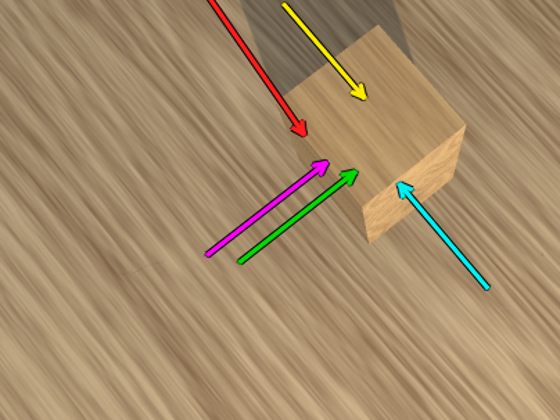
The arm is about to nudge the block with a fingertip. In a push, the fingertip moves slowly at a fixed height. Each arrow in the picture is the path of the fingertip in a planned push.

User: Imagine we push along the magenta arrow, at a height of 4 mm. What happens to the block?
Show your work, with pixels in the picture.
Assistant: The push goes from (207, 254) to (326, 162).
In the picture, it goes mostly right.
The center of mass is at (373, 144). Projected to the push's height, it's at (375, 165).
The push's line passes above the center of mass.
Pushing right, above the center of mass, turns it clockwise.
Answer: It slides, and turns clockwise by about 25° (seen from above).
